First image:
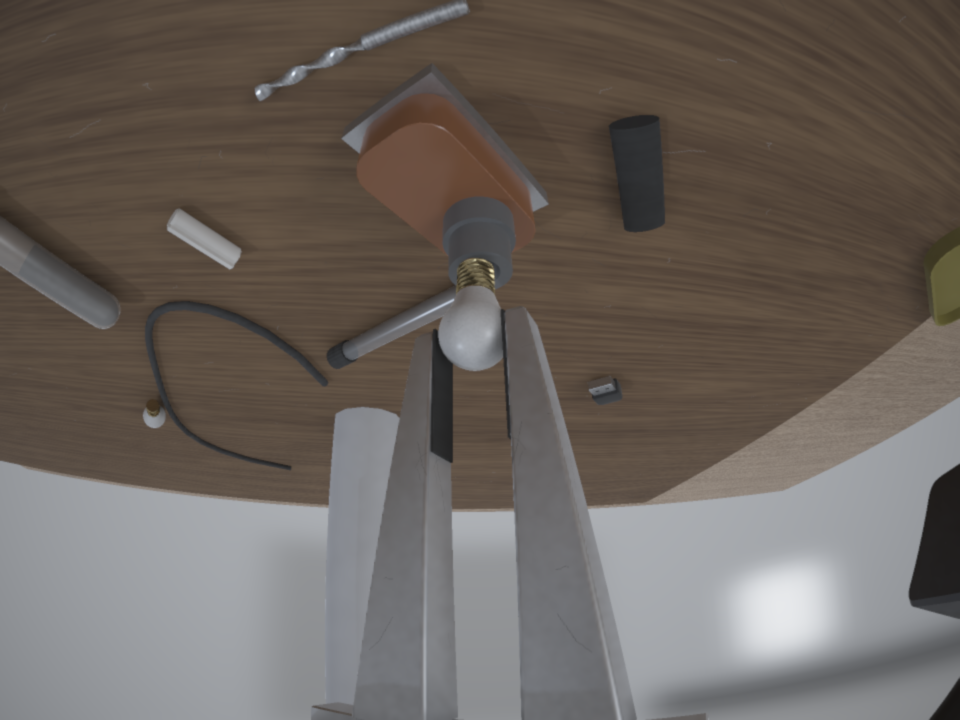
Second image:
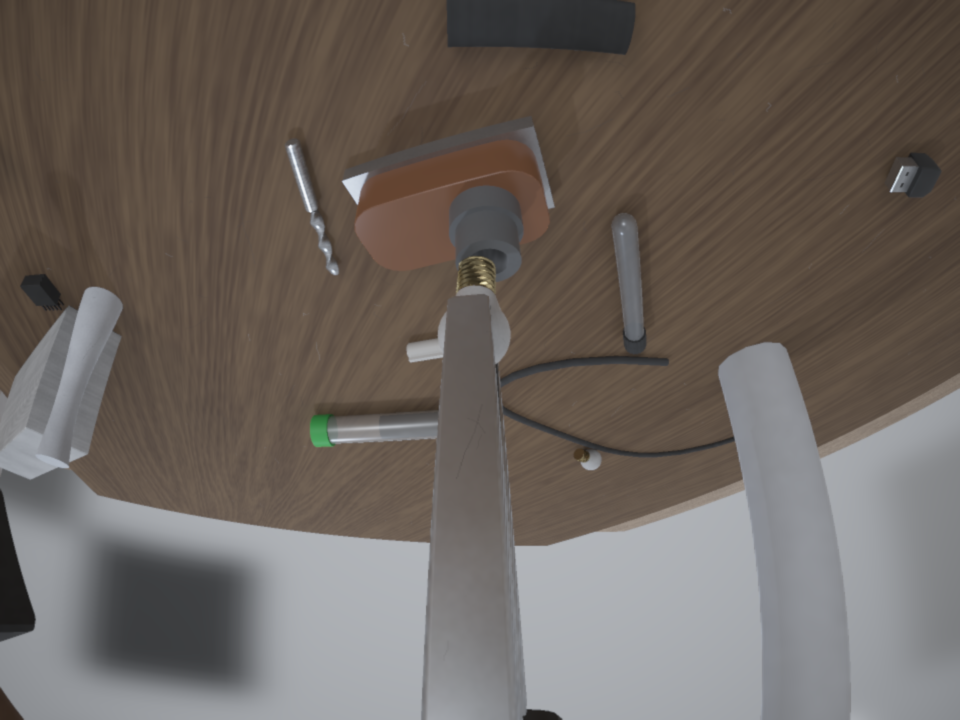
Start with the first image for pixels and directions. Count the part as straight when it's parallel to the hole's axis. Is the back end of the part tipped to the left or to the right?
left
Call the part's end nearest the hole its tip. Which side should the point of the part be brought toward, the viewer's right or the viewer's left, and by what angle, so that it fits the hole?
The viewer's left, 2°
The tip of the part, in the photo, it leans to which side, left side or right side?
right
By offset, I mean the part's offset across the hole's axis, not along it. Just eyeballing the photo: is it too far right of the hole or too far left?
It's too far left.
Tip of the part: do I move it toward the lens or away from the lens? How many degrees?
Toward the lens, 4°
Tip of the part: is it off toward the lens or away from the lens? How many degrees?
Away from the lens, 4°
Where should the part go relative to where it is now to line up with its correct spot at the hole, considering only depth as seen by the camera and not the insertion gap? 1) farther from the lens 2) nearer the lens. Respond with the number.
1
